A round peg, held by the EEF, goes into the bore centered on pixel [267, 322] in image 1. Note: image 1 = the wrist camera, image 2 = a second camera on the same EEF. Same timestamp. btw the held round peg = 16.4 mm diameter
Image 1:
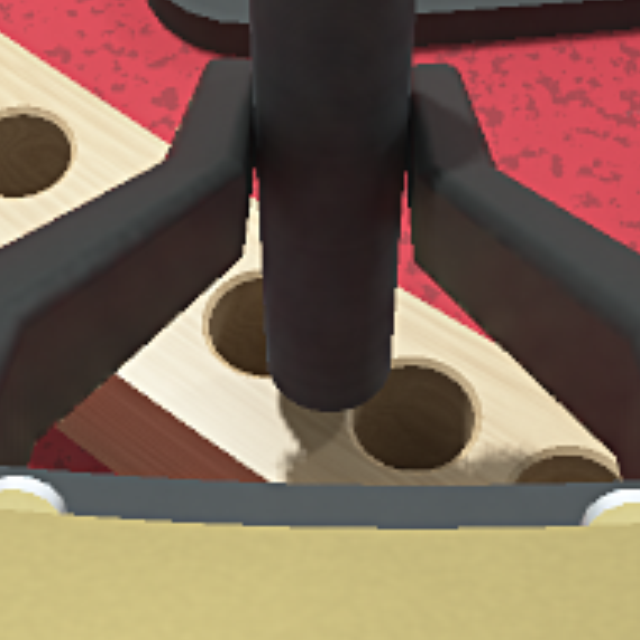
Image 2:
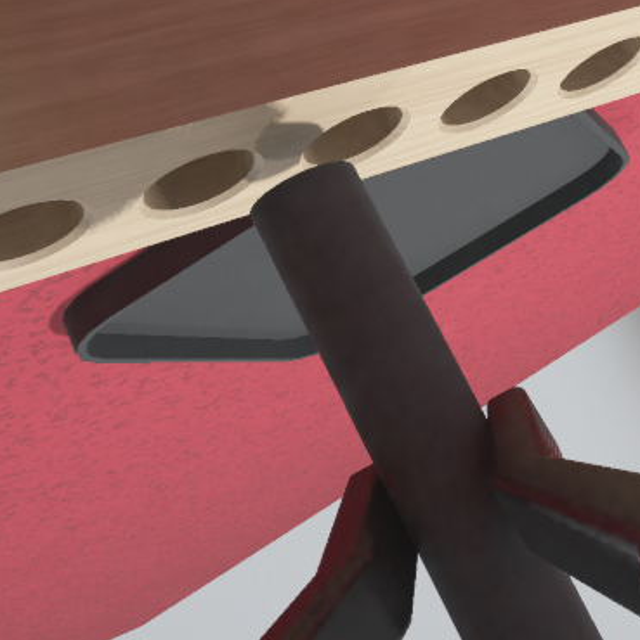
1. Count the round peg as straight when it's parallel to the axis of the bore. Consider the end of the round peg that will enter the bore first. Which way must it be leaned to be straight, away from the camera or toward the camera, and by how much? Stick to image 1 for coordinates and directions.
Away from the camera, 2°
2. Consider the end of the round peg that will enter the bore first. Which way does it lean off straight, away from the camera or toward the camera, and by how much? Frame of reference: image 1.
Toward the camera, 2°
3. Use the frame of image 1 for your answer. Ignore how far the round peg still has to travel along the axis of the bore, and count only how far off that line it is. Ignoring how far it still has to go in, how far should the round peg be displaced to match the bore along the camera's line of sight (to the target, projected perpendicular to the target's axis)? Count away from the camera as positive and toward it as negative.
+9.9 mm
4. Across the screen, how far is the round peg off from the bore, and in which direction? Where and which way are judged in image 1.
8.2 mm to the right
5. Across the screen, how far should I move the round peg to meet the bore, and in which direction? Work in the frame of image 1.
8.2 mm to the left
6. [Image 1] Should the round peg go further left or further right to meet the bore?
left
